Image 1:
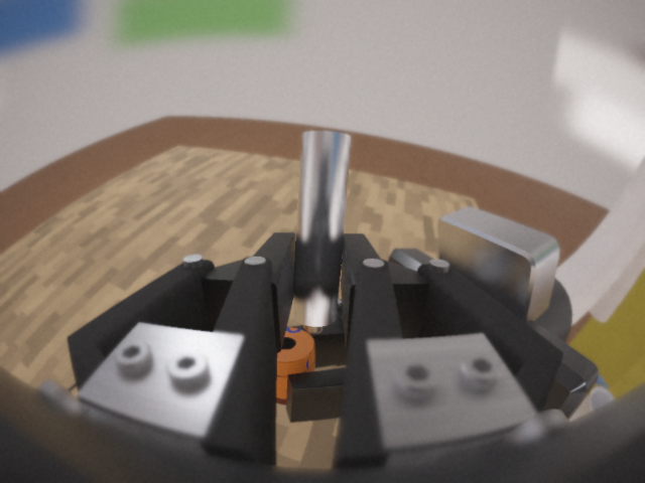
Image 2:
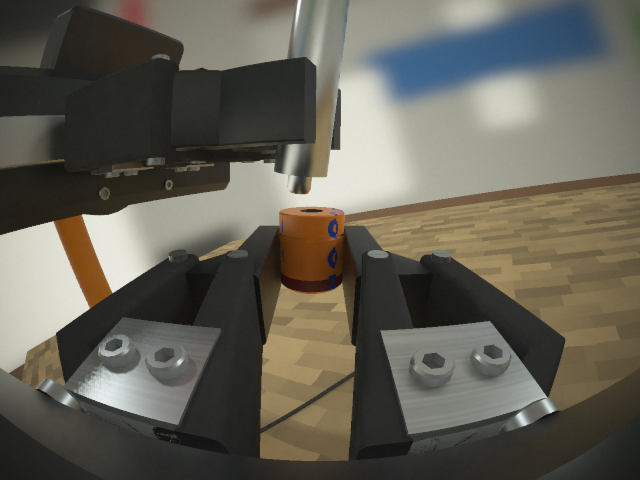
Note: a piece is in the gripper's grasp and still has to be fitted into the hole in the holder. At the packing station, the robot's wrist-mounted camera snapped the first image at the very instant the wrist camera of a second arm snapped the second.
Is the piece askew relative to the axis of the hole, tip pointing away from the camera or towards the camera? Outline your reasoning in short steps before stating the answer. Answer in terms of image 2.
If it were straight, the piece would be seen about 85° from end-on
It's seen about 80° from end-on
Its rear end leans 85 - 80 = 5° towards the camera, so its tip points away from the camera
=> Away
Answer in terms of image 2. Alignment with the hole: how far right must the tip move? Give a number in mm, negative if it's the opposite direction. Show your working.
Tip at [298, 192], hole at [311, 210]
Gap along the axis ≈ 6.5 mm
Pushed straight in, it lands at [298, 215]
Its miss has a component of 13.1 px left
Scale that way ≈ 3.38 px/mm
Offset = 13.1 / 3.38 = 3.9 mm
=> +3.9
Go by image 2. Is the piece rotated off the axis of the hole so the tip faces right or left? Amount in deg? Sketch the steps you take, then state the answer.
Tip at [298, 192]
50 mm back along its center line: [320, 19]
If it were straight, that would be at [300, 25]
The difference has a component of 18.8 px right
At about 3.57 px/mm, that's 18.8 / 3.57 = 5.3 mm
Its rear end leans asin(5.3 / 50) = 6° that way, so its tip points left
=> Left, 6 deg
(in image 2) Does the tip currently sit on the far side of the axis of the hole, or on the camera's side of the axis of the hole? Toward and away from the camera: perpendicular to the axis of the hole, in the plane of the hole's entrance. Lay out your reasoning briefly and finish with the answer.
Image 2: tip at [298, 192], hole at [311, 210]
Image 1: tip at [313, 330], hole at [286, 343]
Let g be the gap along the axis, d the offset away from image 2's camera, and s the offset to the right in image 2
s ≈ -3.9 mm
In image 2 it looks 5.1 mm out along the axis: 0.99 g + 0.14 d = 5.1
In image 1 it looks 9.6 mm across the axis (right is positive): -0.98 d - 0.21 s = 9.6
Solving: g = 6.4 mm, d = -9.0 mm
=> Camera's side
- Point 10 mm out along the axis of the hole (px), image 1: [284, 320]
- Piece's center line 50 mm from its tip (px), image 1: [323, 178]
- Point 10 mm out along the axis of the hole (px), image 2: [311, 178]
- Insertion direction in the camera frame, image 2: [-0.01, 0.97, 0.24]
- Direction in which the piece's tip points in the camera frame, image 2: [-0.12, 0.94, 0.33]
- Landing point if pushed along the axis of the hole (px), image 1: [313, 344]
